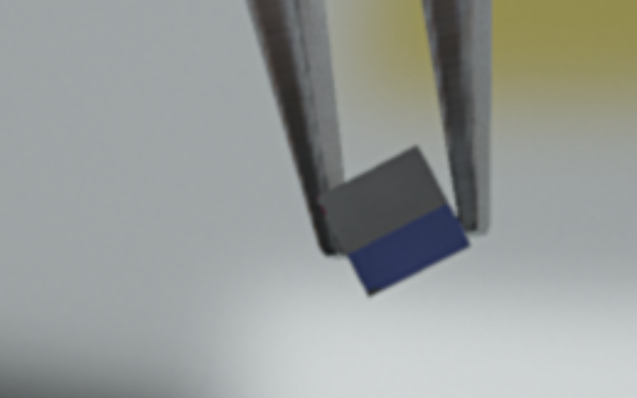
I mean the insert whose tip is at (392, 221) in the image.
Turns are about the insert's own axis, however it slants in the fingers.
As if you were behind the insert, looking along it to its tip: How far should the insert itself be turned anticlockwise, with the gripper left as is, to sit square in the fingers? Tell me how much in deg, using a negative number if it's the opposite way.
17
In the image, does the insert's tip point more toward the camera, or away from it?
toward
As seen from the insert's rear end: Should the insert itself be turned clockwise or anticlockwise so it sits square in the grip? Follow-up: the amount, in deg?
17° anticlockwise
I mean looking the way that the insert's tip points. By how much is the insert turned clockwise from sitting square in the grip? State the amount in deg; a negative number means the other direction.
17
